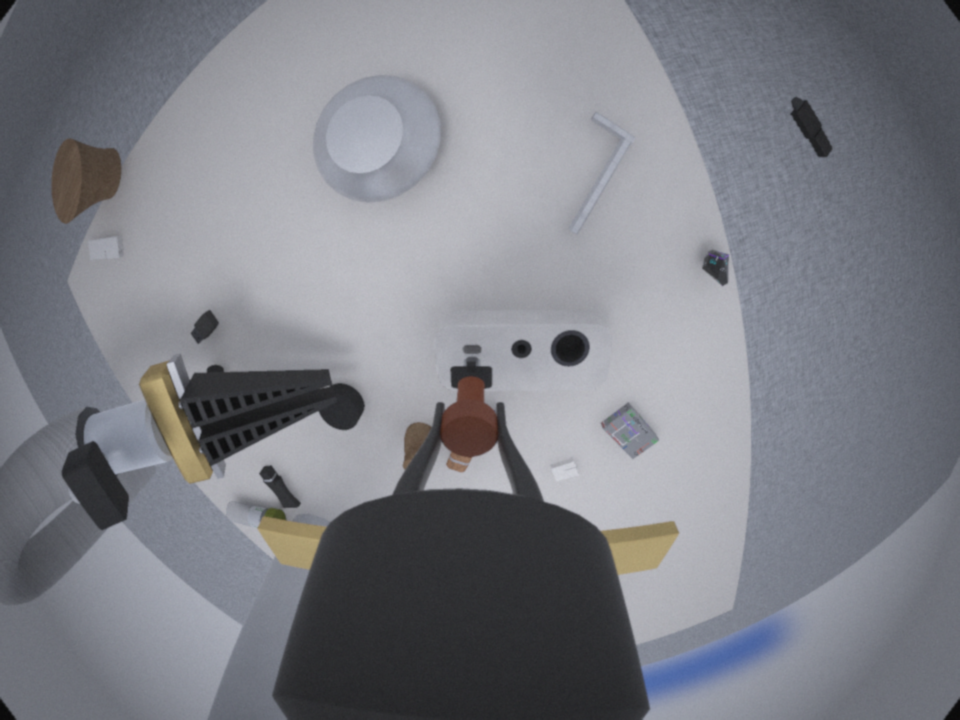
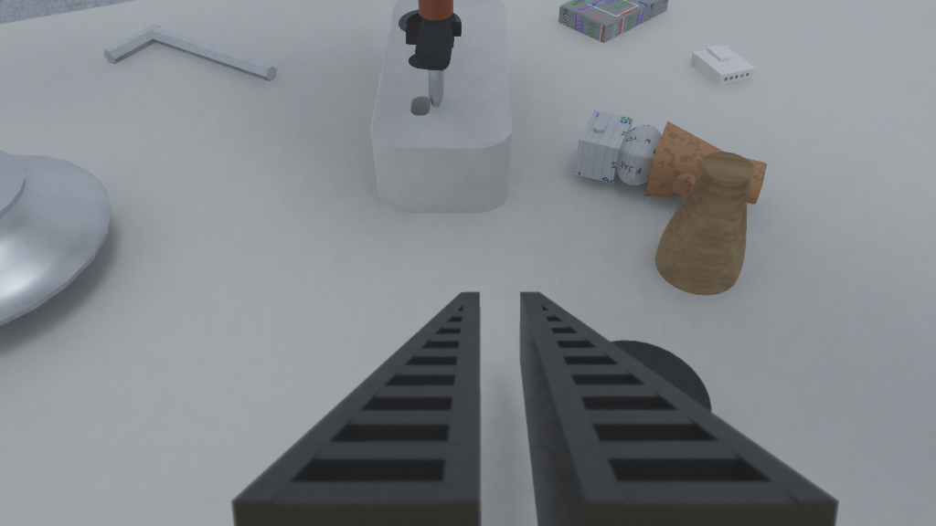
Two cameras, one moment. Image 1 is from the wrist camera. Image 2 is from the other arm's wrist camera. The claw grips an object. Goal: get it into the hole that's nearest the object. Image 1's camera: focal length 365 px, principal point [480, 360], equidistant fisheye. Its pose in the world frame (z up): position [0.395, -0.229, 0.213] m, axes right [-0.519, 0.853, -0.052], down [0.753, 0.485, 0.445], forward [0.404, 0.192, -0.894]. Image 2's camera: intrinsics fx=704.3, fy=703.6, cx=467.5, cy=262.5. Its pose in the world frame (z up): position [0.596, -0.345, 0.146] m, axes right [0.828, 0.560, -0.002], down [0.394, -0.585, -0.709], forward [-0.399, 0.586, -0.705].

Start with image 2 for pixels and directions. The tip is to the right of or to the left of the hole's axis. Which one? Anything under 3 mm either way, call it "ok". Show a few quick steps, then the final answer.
Tip at [436, 102], hole at [420, 105]
Gap along the axis ≈ 1.0 mm
Pushed straight in, it lands at [436, 105]
Its miss has a component of 15.9 px to the right
Scale that way ≈ 3.21 px/mm
Offset = 15.9 / 3.21 = 5.0 mm
Final answer: right

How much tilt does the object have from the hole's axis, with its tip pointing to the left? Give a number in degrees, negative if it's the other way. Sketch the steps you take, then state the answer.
Tip at [436, 102]
20 mm back along its center line: [436, 41]
If it were straight, that would be at [434, 42]
The difference has a component of 2.0 px to the right
At about 3.44 px/mm, that's 2.0 / 3.44 = 0.6 mm
Its tail end leans asin(0.6 / 20) = 2° that way, so its tip points to the left
Final answer: 2

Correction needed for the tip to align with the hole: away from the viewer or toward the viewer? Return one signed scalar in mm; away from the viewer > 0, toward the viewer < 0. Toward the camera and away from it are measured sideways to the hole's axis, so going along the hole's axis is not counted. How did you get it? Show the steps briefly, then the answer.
Image 2: tip at [436, 102], hole at [420, 105]
Image 1: tip at [472, 358], hole at [472, 349]
Let g be the gap along the axis, d the offset away from image 2's camera, and s the offset to the right in image 2
s ≈ 4.9 mm
In image 2 it looks 0.6 mm out along the axis: 0.85 g + 0.53 d - 0.01 s = 0.6
In image 1 it looks 0.9 mm across the axis (right is positive): 0.96 d + 0.27 s = 0.9
Solving: g = 1.0 mm, d = -0.4 mm
Final answer: 0.4

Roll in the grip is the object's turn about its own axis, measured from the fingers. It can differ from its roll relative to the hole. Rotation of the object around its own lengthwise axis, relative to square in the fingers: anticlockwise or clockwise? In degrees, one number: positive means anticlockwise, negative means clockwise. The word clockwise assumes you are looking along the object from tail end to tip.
0
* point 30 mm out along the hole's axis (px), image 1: [467, 375]
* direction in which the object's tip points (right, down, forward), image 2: [-0.02, 0.74, 0.67]
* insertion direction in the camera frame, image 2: [0.00, 0.71, 0.70]
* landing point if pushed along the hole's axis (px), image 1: [472, 357]
